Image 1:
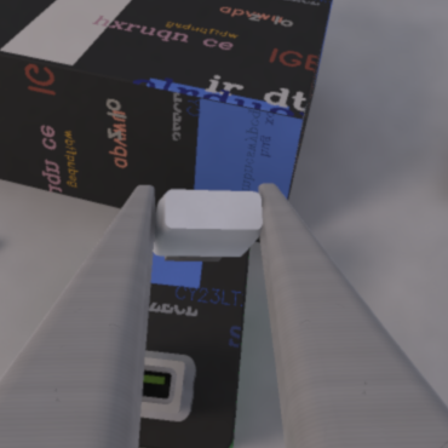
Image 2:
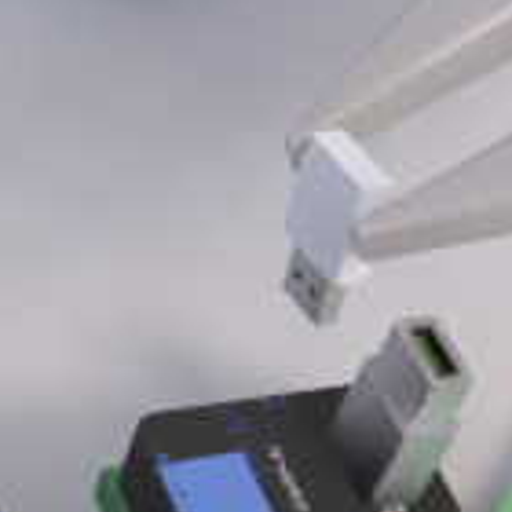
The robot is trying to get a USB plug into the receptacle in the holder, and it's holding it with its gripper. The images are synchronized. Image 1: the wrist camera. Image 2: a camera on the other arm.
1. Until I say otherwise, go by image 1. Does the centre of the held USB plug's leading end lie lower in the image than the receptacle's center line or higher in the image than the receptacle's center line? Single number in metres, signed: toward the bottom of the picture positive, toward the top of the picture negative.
-0.026
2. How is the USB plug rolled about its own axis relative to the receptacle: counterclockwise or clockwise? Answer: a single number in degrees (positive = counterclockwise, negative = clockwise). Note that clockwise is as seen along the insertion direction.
7.3
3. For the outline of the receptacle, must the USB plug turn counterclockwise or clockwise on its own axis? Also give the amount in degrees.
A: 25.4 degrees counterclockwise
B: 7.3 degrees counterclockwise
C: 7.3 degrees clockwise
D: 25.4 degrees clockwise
C
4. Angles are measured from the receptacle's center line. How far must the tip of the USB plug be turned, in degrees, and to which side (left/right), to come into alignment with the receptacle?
7.5 degrees, right
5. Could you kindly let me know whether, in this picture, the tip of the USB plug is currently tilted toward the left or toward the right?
The tip is tilted toward the left.
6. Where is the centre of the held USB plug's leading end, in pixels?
(191, 251)
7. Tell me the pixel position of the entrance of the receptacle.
(141, 382)
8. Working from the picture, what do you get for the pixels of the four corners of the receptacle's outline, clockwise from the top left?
(113, 366), (172, 373), (168, 399), (109, 392)
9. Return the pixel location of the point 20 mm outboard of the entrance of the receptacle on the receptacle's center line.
(130, 381)
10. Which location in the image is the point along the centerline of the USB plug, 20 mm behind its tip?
(204, 228)
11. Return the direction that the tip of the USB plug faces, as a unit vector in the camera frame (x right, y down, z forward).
[-0.15, 0.40, 0.90]
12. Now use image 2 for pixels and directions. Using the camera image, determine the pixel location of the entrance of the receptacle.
(434, 351)
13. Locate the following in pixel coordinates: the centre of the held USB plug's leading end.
(308, 305)
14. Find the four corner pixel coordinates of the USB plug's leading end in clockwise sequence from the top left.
(280, 287), (301, 283), (336, 323), (316, 328)
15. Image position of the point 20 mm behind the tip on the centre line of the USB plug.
(334, 218)
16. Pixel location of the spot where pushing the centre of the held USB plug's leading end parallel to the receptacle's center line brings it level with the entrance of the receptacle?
(294, 336)
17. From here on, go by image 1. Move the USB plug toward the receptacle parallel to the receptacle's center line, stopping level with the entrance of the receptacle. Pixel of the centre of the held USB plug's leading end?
(192, 259)
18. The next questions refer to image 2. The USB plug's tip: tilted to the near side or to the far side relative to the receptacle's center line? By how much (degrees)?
4.8 degrees to the near side
